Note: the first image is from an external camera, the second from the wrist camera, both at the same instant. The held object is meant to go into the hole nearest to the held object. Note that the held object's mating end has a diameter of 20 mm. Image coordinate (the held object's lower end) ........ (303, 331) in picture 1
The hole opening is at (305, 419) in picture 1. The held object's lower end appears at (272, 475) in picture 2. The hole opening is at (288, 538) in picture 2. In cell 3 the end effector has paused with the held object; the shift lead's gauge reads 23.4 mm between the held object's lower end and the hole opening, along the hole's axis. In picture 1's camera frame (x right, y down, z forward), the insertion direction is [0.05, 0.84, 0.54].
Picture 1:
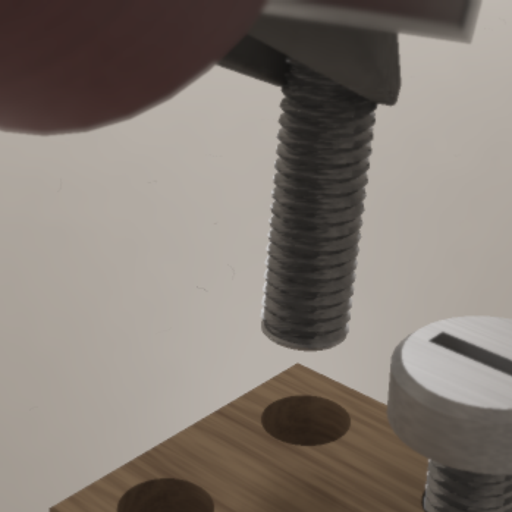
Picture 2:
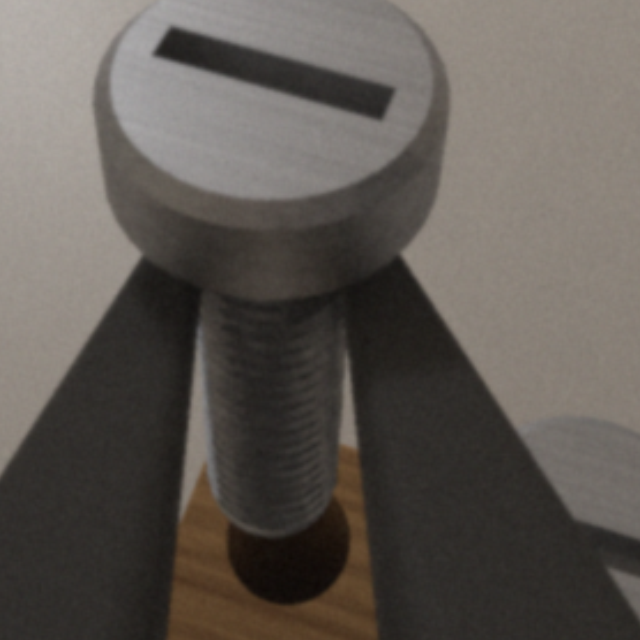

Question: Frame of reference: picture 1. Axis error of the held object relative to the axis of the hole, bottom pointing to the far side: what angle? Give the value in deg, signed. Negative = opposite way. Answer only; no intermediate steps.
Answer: -2.1
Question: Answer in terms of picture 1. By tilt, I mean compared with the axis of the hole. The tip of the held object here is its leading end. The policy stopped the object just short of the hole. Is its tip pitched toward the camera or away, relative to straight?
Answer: Its tip is pitched toward the camera.
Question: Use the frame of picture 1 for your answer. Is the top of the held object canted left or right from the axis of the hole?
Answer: right
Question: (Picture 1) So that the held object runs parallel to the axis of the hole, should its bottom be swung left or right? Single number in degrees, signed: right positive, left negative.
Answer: 3.7
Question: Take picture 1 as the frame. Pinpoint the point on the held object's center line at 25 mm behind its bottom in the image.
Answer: (314, 228)
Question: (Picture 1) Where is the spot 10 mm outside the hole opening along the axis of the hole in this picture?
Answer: (307, 383)
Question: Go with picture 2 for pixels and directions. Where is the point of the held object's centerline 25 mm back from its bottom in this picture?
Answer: (272, 388)
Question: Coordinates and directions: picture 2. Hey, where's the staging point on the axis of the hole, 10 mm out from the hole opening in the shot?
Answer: (285, 514)
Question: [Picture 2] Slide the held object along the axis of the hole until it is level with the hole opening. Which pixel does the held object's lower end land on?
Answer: (279, 535)
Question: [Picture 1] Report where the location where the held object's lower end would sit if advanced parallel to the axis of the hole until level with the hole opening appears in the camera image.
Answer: (300, 417)
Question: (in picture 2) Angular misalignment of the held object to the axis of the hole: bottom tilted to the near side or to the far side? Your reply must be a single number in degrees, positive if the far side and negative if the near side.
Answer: -2.9
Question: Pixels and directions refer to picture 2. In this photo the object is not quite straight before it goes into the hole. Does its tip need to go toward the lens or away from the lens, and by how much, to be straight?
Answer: Away from the lens, 2.9°
